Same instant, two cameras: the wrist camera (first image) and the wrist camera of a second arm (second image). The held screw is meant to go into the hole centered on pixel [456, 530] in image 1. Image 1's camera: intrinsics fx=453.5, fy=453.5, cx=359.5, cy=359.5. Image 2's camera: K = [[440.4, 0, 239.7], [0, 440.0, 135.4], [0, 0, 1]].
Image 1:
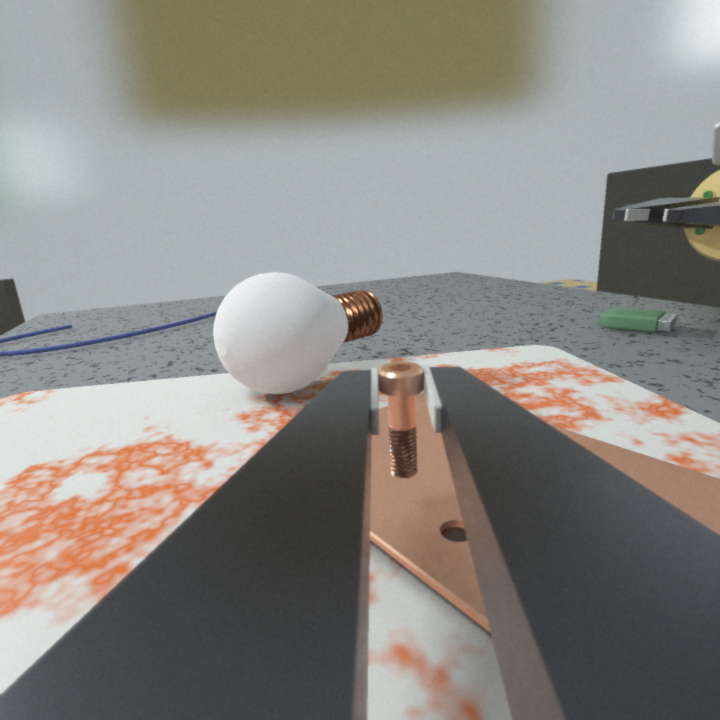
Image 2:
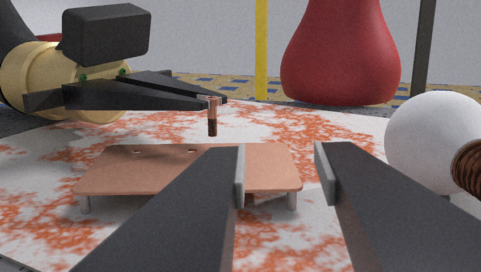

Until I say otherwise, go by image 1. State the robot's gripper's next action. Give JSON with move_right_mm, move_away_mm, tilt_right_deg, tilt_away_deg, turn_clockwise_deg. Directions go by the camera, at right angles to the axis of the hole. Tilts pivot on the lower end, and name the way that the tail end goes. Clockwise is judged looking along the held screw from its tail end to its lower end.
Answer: {"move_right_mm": 10.9, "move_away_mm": -7.6, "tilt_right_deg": 0, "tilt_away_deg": 0, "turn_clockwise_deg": 0}
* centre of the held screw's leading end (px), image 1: (404, 472)
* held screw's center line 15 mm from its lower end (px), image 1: (401, 408)
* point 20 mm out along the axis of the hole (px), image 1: (457, 442)
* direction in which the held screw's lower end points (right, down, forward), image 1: [0.06, 0.96, 0.29]
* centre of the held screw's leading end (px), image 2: (212, 135)
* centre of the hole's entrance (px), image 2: (191, 150)
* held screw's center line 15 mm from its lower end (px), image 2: (212, 112)
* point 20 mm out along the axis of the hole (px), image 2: (190, 119)
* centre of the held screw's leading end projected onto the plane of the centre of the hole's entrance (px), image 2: (213, 149)
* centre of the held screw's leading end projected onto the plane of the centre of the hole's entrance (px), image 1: (405, 506)
